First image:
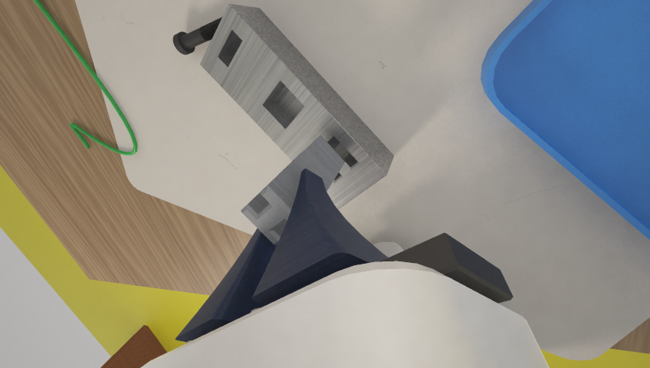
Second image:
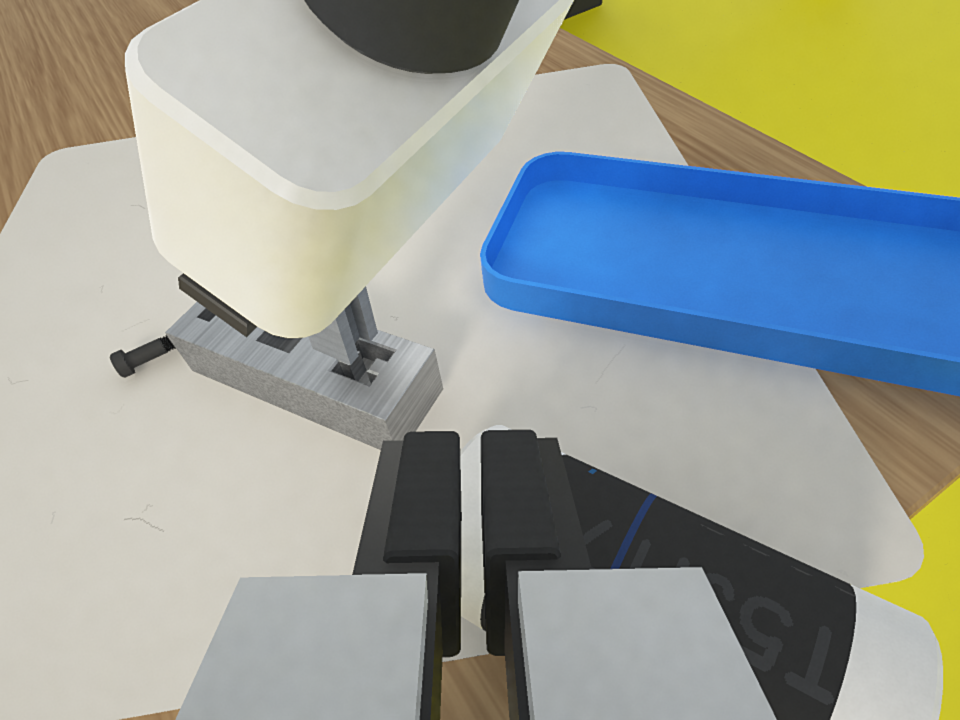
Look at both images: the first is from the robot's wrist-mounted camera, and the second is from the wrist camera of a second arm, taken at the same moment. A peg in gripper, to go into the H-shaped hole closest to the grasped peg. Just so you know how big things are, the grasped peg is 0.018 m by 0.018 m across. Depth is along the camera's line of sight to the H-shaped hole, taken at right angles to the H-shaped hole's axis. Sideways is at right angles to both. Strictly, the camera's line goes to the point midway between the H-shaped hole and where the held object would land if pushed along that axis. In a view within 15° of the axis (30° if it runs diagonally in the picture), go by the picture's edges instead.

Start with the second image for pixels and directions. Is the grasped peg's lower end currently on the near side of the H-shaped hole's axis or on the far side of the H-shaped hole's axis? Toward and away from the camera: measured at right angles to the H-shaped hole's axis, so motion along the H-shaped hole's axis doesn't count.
far side
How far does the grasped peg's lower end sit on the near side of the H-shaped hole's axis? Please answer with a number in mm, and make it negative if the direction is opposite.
-4
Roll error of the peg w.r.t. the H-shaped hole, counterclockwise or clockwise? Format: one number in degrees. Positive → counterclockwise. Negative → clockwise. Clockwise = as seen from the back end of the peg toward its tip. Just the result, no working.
-2
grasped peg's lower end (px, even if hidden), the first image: (321, 158)
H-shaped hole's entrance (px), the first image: (333, 159)
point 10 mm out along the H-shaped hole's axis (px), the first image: (327, 167)
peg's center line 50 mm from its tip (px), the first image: (276, 212)
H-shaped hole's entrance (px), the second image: (362, 360)
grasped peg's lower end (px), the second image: (346, 342)
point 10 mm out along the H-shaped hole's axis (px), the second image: (356, 343)
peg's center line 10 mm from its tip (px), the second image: (340, 325)
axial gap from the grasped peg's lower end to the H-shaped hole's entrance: 8 mm
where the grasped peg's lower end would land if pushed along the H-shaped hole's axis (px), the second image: (351, 355)
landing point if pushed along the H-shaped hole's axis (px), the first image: (326, 152)
